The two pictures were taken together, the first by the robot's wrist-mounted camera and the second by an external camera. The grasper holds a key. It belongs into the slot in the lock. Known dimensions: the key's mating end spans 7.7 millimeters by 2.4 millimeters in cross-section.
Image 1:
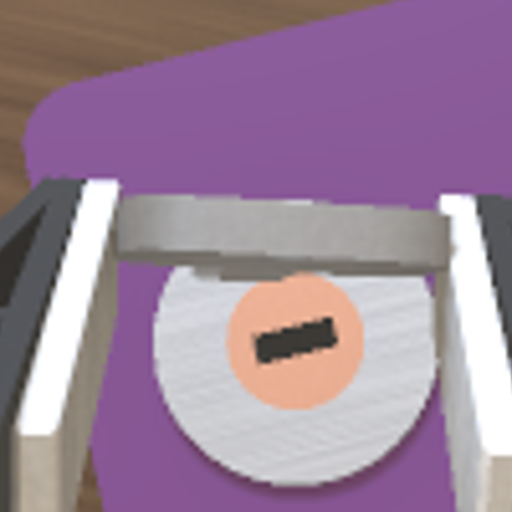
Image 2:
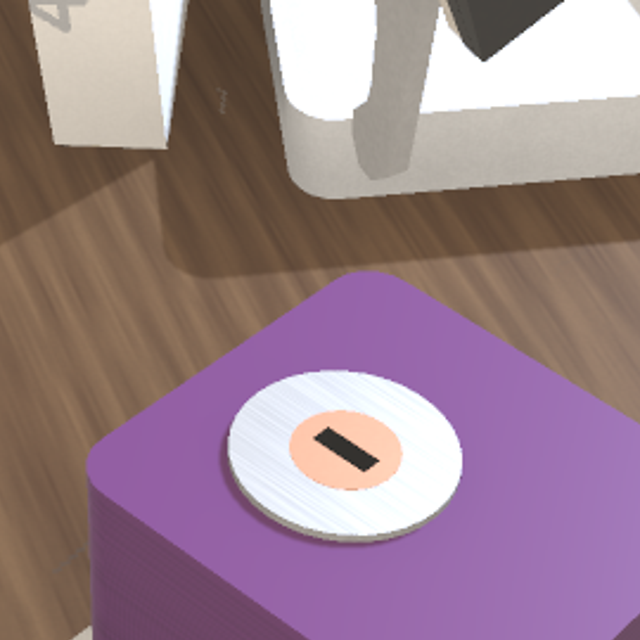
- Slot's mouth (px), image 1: (295, 340)
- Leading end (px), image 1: (228, 266)
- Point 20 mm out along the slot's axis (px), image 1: (283, 317)
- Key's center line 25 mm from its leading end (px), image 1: (257, 250)
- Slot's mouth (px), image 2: (346, 449)
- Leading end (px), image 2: (374, 169)
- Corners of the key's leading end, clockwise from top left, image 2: (359, 165), (378, 158), (390, 173), (370, 180)
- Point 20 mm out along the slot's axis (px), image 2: (362, 318)
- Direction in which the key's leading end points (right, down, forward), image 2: [-0.14, 0.45, 0.88]
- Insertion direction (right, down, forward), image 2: [-0.11, 0.61, 0.78]
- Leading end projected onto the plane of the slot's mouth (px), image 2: (343, 424)
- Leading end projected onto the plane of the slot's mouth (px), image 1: (258, 317)
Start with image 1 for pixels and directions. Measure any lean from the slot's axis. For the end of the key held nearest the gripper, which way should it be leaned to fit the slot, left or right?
left
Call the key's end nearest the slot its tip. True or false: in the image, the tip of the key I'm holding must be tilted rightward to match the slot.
True
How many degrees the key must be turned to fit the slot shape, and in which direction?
16° counterclockwise
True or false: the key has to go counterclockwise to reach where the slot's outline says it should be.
True.
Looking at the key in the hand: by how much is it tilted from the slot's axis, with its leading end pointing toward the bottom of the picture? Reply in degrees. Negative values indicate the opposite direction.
-5
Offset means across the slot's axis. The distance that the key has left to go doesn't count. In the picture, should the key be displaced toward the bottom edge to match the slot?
Yes
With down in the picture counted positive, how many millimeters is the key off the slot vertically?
-2.4 mm
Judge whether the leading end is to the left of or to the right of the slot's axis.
Left
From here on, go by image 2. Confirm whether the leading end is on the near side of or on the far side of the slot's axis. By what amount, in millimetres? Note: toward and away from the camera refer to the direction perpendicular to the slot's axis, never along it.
4.4 mm to the far side
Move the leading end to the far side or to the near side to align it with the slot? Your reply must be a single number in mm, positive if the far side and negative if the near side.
-4.4
